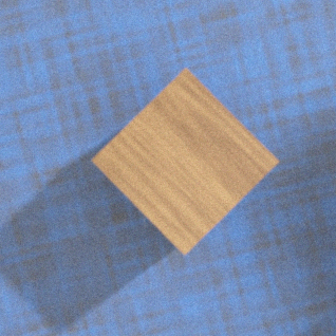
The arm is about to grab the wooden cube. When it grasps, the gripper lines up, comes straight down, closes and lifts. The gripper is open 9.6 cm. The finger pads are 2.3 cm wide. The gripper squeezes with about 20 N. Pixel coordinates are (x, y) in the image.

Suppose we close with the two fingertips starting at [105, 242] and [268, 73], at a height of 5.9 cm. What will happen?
The fingers miss it, and close on air.
